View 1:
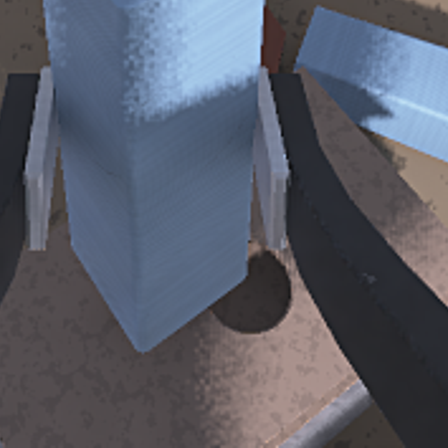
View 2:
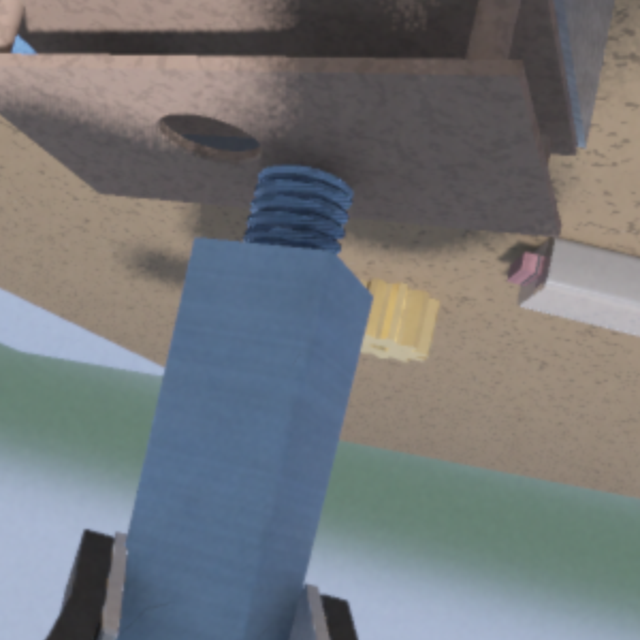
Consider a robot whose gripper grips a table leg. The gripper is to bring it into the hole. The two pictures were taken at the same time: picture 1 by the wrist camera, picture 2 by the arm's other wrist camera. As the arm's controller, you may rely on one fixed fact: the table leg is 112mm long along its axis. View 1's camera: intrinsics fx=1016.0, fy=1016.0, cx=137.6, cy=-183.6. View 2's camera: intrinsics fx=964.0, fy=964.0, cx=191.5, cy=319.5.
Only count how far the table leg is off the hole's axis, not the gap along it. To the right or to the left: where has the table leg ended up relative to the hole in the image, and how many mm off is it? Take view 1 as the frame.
To the left, 16 mm

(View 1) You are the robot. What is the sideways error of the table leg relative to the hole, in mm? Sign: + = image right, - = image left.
-16 mm
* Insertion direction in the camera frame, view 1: [0.01, 0.69, 0.72]
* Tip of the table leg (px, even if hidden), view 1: [158, 287]
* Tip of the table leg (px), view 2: [306, 183]
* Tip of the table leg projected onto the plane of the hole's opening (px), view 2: [310, 167]

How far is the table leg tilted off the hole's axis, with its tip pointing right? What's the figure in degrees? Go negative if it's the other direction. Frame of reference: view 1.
1.1

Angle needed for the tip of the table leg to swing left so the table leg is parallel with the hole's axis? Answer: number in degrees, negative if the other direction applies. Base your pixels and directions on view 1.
1.1
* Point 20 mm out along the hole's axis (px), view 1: [255, 242]
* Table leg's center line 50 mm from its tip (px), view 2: [233, 493]
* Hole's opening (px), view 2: [208, 140]
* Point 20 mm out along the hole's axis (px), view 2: [176, 257]

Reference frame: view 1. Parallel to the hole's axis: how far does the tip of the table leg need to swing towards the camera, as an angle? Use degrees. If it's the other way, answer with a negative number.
-0.2

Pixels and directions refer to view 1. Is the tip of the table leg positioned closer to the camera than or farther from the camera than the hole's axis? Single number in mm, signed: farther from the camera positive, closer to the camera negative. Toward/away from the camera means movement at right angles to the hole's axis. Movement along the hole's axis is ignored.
-4
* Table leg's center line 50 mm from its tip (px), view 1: [155, 166]
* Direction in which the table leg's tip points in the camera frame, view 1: [0.03, 0.70, 0.72]
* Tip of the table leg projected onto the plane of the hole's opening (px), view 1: [158, 292]
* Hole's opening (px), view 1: [247, 283]
